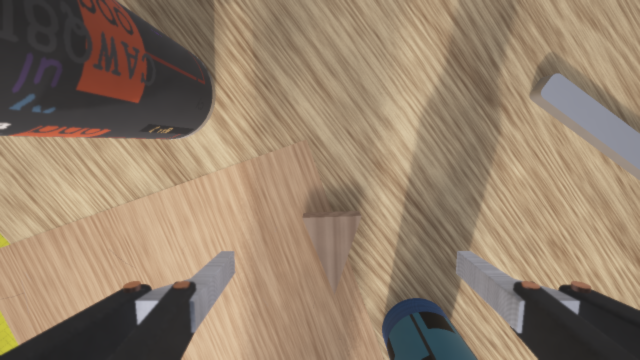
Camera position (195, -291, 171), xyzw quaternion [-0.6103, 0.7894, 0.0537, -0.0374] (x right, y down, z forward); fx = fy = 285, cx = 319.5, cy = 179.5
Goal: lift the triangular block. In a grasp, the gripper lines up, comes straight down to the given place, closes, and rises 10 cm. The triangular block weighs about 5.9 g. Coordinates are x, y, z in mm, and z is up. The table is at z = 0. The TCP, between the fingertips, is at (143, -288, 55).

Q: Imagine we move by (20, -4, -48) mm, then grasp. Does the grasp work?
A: No
